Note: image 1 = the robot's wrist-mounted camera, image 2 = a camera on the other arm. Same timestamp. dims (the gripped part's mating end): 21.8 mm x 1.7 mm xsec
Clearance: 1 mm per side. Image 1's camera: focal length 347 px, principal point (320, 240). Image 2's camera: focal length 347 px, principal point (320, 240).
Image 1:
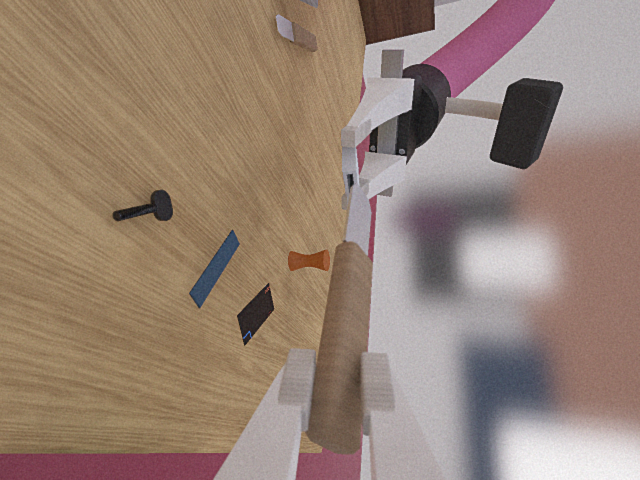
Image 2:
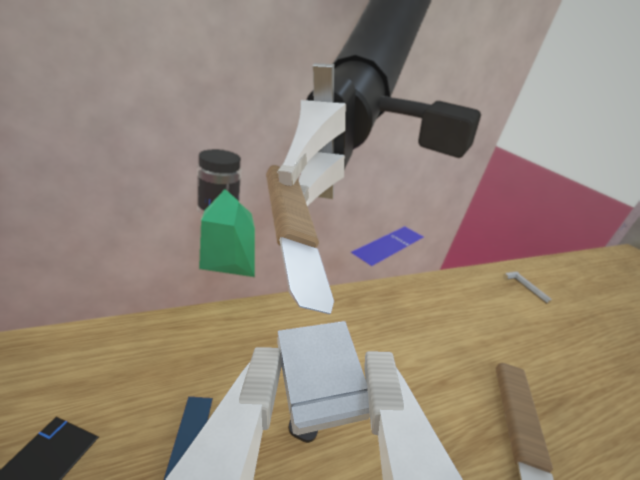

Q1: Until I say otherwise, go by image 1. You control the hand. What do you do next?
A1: Swing the gripped part's tail end 7° to the right and 3° away from the viewer, pivoting on its tip. Roll it 24° clockwise, as seen from its tail end. Shift the gripped part 6.2 mm to the left and 2.7 mm away from the viewer. Then guide it straight in.
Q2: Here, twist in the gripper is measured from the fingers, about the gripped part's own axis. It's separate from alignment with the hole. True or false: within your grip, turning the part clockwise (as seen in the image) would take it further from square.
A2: False
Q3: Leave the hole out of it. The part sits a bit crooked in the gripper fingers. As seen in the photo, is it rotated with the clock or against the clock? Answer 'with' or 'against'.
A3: against
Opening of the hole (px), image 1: (351, 189)
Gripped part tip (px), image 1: (362, 191)
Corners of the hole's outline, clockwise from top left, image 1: (346, 174), (352, 173), (356, 202), (350, 203)
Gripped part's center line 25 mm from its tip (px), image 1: (358, 221)
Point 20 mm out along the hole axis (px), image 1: (352, 212)
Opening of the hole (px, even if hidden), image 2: (311, 331)
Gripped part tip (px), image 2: (315, 310)
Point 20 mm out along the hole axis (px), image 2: (301, 294)
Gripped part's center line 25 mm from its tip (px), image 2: (305, 271)
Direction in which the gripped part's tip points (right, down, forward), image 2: [0.19, 0.57, -0.80]
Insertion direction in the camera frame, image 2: [0.24, 0.66, -0.71]
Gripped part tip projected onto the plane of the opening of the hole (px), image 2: (318, 321)
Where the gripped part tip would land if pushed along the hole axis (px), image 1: (361, 185)
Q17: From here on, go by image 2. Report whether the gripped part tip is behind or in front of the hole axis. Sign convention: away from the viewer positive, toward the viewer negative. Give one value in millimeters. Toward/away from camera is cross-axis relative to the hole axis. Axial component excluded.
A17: -5.5
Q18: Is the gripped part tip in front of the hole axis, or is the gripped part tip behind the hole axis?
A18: In front
